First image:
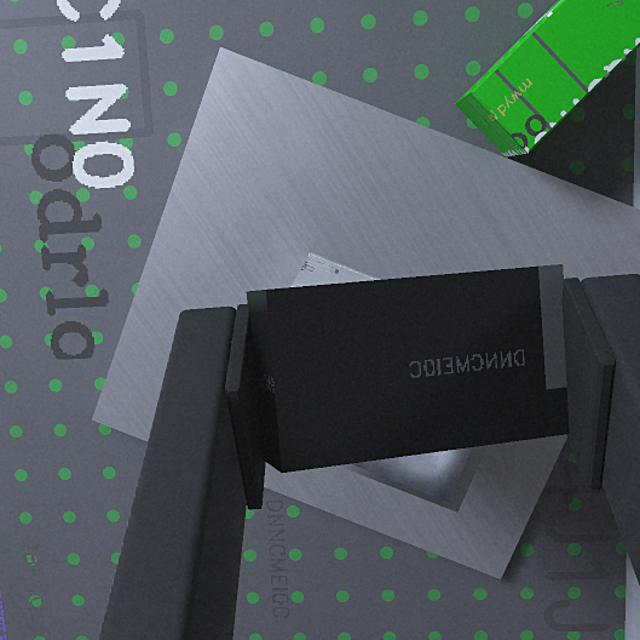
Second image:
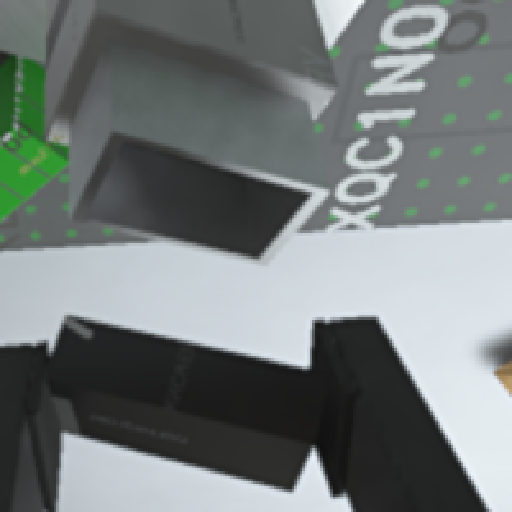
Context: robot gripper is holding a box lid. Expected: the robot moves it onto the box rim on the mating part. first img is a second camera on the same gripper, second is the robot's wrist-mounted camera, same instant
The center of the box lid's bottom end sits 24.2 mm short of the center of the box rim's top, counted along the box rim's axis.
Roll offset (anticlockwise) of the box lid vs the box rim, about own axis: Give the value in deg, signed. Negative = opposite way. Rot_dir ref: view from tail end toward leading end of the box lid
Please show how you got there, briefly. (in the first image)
Across its leading end, its midline runs from (387, 279) to (399, 439)
Matched to the box rim, that would run from (420, 284) to (367, 436)
So it's rolled about 25° anticlockwise
=> 25
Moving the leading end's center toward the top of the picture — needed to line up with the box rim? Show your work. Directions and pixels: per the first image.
Leading end at (393, 360), box rim at (377, 422)
Gap along the axis ≈ 24.2 mm
Pushed straight on, it lands at (387, 333)
Its miss has a component of 88.7 px toward the top of the picture
Scale that way ≈ 5.49 px/mm
Offset = 88.7 / 5.49 = 16.2 mm
=> no
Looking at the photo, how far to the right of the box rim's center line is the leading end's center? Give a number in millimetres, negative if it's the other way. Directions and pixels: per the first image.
1.4
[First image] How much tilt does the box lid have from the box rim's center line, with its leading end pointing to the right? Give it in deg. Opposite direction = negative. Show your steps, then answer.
Leading end at (393, 360)
10 mm back along its center line: (419, 364)
If it were straight, that would be at (396, 374)
The difference has a component of 22.9 px to the right
At about 7.22 px/mm, that's 22.9 / 7.22 = 3.2 mm
Its tail end leans asin(3.2 / 10) = 19° that way, so its leading end points to the left
=> -19
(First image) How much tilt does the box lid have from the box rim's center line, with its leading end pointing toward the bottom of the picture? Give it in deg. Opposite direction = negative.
8
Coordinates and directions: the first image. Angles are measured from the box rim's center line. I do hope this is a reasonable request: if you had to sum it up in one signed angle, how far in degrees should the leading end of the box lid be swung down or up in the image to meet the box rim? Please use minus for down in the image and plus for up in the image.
+8°
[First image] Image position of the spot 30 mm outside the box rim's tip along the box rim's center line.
(383, 475)
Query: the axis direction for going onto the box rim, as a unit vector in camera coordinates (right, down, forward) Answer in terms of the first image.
[0.08, -0.19, 0.98]
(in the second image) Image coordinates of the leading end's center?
(191, 373)
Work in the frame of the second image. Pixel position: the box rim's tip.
(197, 205)
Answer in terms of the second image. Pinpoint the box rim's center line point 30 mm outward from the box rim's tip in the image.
(214, 349)
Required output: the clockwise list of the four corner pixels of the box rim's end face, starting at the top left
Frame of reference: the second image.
(112, 130), (330, 191), (266, 266), (69, 219)
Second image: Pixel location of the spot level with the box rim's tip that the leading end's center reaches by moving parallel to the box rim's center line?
(181, 267)
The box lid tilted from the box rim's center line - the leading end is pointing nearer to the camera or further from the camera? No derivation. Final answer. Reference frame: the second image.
nearer
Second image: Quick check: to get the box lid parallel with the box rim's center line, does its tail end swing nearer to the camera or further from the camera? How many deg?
5 degrees nearer
